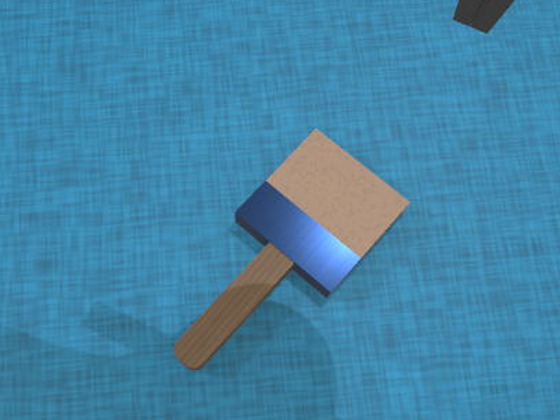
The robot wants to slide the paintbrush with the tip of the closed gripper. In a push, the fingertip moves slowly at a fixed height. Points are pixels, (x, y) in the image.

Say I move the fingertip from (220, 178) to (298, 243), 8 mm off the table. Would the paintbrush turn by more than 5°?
No.
